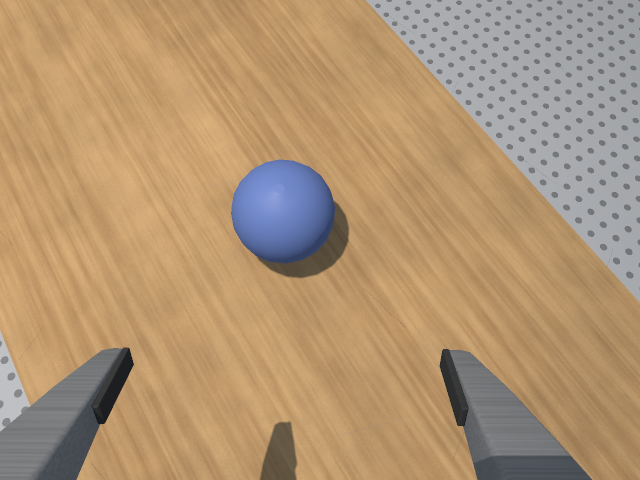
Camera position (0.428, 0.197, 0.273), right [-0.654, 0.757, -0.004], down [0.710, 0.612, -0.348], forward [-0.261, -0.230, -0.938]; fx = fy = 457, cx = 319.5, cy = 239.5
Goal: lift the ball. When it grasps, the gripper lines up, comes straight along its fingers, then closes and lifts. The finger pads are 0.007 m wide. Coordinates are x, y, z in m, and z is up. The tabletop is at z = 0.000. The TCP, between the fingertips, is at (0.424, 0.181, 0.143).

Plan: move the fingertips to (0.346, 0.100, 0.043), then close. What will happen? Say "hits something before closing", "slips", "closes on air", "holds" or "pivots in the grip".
slips

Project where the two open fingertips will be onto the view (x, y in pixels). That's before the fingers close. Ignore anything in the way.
(209, 173) and (361, 173)

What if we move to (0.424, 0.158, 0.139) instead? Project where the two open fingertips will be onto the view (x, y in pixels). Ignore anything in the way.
(86, 305) and (375, 307)
